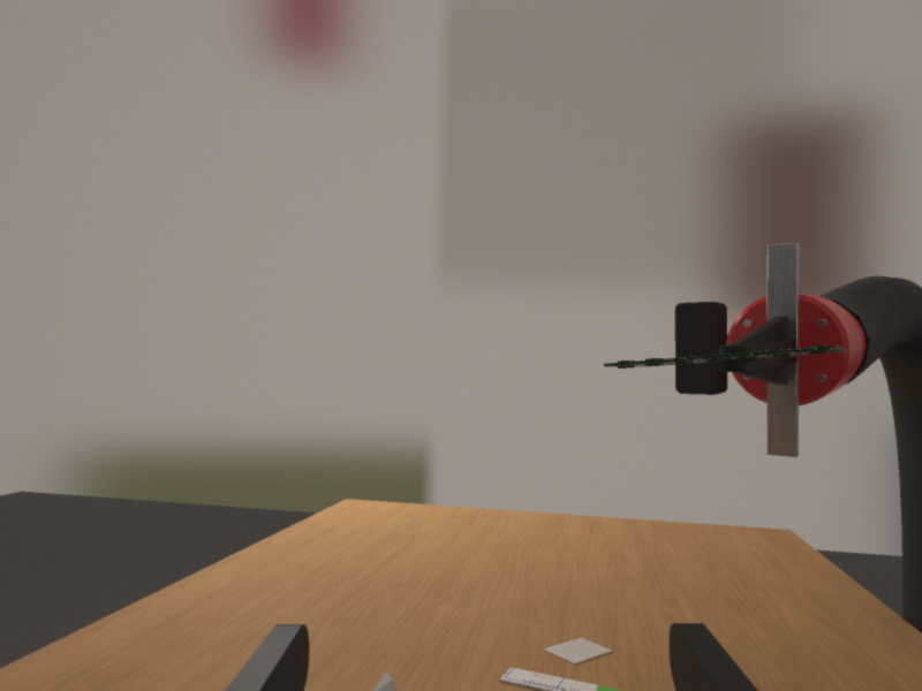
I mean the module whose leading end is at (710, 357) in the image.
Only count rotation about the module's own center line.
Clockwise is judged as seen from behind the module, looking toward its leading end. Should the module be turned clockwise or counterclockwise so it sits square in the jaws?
Counterclockwise
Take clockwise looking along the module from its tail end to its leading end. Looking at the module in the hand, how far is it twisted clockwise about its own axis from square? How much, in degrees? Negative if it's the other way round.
6
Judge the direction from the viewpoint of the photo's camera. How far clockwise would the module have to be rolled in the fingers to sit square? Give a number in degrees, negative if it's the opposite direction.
6
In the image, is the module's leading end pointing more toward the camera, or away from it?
Toward
